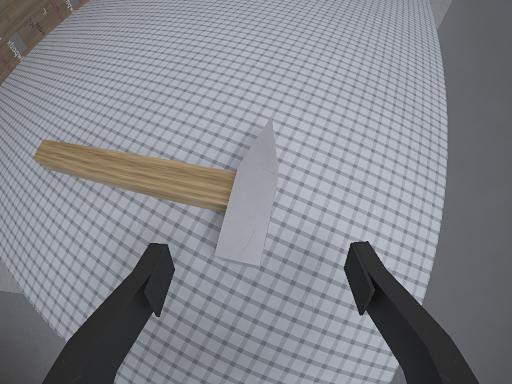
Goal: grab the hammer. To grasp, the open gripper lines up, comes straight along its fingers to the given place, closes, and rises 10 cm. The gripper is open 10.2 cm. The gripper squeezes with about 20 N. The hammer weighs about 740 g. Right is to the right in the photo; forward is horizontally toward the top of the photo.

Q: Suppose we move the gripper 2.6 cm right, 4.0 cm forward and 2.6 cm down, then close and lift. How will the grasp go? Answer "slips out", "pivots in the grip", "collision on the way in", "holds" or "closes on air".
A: collision on the way in

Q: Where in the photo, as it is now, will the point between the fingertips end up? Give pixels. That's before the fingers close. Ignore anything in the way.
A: [295, 205]

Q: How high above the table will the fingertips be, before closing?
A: 2.5 cm

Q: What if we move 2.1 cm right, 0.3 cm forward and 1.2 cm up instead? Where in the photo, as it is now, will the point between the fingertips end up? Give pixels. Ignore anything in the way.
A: [299, 249]

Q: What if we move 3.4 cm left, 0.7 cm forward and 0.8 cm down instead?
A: [203, 248]

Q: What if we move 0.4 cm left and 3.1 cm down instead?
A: [253, 264]

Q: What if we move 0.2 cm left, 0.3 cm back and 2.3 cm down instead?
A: [256, 267]

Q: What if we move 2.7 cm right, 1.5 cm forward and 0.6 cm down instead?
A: [304, 234]

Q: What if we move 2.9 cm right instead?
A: [310, 258]
